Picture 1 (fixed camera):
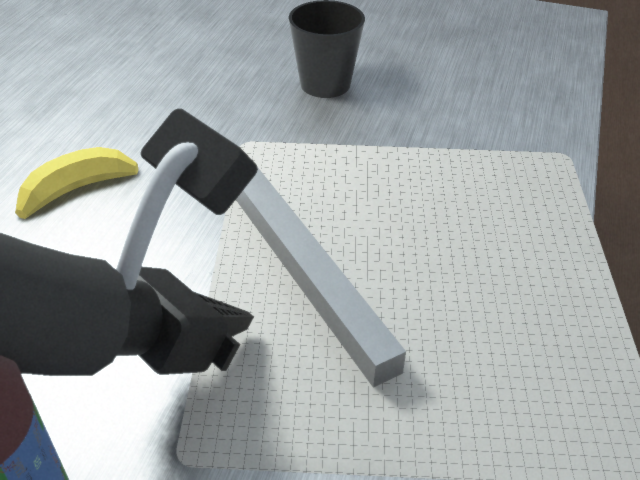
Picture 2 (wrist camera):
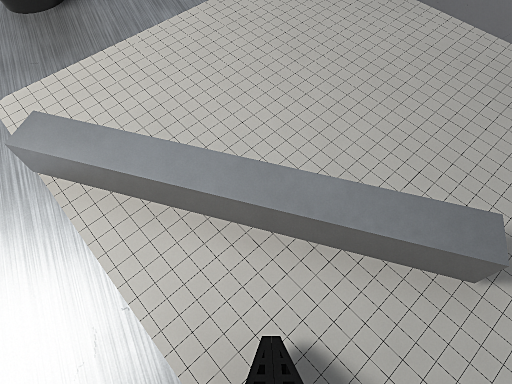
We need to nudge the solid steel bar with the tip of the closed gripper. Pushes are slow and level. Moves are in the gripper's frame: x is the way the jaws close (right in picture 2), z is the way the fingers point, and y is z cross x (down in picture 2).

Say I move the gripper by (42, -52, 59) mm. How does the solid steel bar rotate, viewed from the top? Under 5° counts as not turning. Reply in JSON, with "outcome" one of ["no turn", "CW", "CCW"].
{"outcome": "CCW"}
